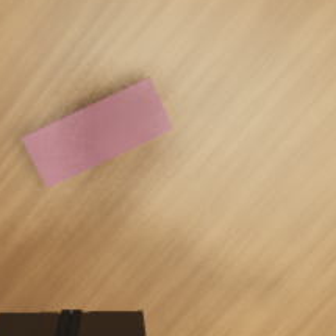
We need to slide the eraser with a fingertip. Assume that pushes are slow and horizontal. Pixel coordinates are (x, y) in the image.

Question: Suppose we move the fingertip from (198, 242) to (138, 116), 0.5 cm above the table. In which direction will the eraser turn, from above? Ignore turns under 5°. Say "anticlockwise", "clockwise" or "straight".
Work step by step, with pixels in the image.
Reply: In the image, it goes mostly up.
The center of mass is at (98, 132).
The push's line passes right of the center of mass.
Pushing up, right of the center of mass, turns it counterclockwise.
Answer: anticlockwise
